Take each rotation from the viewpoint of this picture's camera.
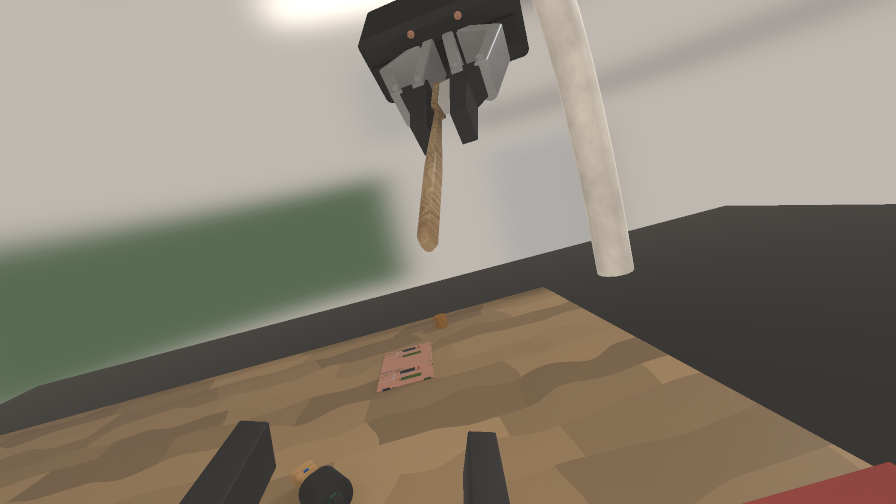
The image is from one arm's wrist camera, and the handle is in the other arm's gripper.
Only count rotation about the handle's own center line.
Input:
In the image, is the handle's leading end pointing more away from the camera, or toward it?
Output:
Toward
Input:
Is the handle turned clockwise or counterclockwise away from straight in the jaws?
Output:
Counterclockwise
